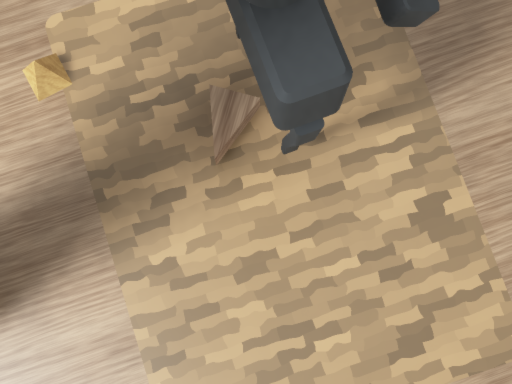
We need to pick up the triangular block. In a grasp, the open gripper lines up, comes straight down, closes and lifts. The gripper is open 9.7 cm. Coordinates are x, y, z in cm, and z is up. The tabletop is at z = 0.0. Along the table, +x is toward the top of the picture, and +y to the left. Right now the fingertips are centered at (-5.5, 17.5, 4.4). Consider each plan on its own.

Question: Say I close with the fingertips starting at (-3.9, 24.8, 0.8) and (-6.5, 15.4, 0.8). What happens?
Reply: It's held firmly, and lifts cleanly.

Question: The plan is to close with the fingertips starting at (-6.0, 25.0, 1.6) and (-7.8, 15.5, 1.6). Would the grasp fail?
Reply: No

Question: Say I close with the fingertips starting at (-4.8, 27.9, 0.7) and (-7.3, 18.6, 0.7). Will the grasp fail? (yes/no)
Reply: no

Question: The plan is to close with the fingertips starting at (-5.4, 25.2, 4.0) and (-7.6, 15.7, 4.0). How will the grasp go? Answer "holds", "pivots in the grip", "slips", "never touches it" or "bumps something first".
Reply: never touches it

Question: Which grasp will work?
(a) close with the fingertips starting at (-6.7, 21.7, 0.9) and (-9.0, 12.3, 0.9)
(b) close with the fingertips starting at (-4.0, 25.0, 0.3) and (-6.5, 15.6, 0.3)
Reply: (b)

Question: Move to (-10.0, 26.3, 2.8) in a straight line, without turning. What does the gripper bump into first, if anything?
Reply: Nothing
